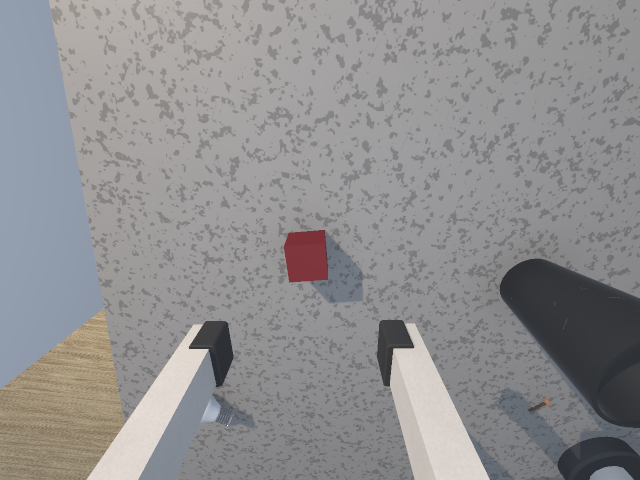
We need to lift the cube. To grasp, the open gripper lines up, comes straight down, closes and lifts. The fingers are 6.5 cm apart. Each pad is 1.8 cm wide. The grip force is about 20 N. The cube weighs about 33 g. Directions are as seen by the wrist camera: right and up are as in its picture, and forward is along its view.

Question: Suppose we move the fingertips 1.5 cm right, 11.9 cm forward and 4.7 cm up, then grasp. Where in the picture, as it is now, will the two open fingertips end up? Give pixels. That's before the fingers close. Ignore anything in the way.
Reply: [292, 237] and [366, 236]

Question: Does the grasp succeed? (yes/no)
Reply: no

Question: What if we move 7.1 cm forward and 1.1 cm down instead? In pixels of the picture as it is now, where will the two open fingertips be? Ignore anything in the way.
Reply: [264, 318] and [356, 318]

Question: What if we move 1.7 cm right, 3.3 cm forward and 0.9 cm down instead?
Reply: [280, 334] and [395, 334]
